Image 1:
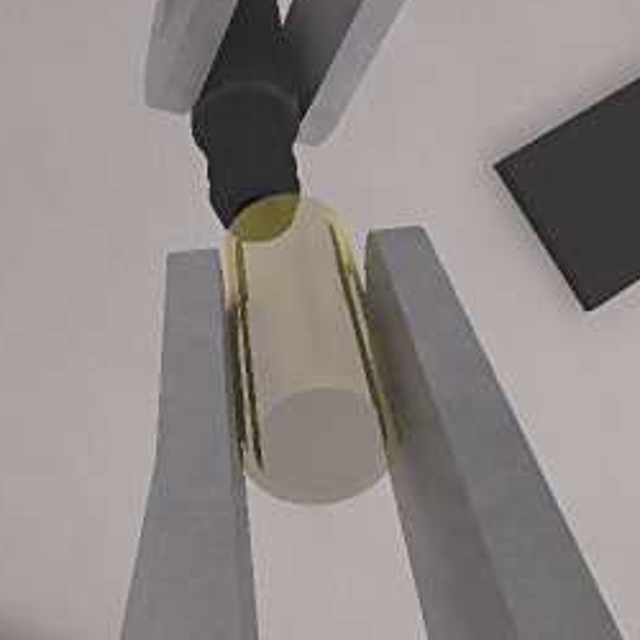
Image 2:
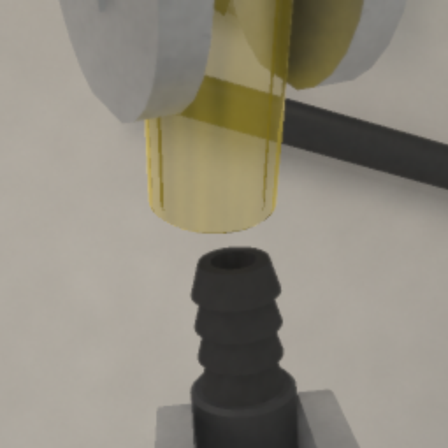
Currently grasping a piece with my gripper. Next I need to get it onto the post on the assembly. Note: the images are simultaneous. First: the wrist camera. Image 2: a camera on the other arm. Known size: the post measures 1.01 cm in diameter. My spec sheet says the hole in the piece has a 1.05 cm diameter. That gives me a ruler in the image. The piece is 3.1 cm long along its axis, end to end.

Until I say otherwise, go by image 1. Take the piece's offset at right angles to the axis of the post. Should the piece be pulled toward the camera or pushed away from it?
pushed
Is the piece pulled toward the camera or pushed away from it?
pulled
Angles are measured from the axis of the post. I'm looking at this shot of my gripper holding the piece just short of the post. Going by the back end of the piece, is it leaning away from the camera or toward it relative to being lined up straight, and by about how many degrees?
Toward the camera, 12.4°
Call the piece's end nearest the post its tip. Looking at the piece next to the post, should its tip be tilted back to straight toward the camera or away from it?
Its tip should be tilted back toward the camera.
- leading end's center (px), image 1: (286,249)
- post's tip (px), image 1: (257,214)
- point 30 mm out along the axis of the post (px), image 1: (287,435)
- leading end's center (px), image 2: (212,201)
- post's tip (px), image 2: (233,260)
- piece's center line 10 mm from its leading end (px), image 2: (214,101)
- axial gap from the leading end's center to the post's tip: 7.2 mm
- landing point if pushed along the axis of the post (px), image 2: (218,268)
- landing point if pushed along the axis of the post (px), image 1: (279,204)
